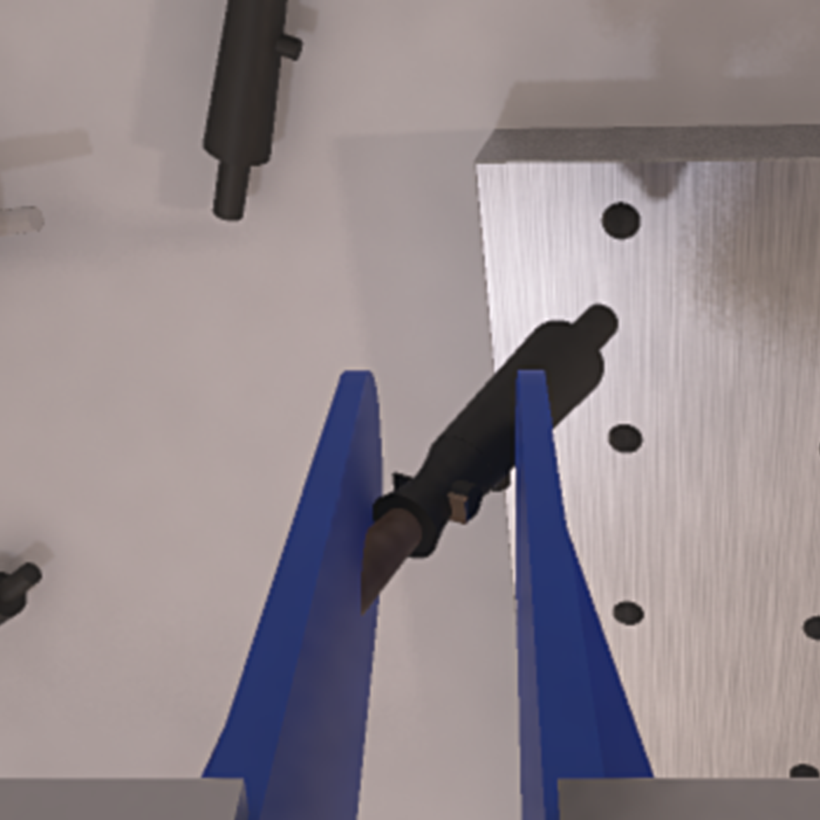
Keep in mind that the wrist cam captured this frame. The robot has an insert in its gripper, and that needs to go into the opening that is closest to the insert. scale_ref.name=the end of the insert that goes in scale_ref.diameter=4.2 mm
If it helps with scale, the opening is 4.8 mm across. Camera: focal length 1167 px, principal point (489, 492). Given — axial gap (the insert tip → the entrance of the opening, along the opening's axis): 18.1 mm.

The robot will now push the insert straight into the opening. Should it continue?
Not yet. Tilt the insert's back end 15.5° to the right and 5.1° toward the viewer, pivoting on its tip. Shift the insert 1.3 mm to the left and 4.0 mm toward the viewer. Then push it straight in.

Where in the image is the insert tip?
(601, 320)

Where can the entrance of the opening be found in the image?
(621, 221)

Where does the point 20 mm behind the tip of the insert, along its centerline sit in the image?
(518, 407)

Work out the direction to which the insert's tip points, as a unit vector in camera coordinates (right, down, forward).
[0.48, -0.53, 0.70]

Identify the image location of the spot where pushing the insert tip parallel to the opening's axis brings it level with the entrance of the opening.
(621, 253)

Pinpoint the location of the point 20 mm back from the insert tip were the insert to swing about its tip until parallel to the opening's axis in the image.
(573, 413)

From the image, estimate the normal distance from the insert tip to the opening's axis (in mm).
4.2
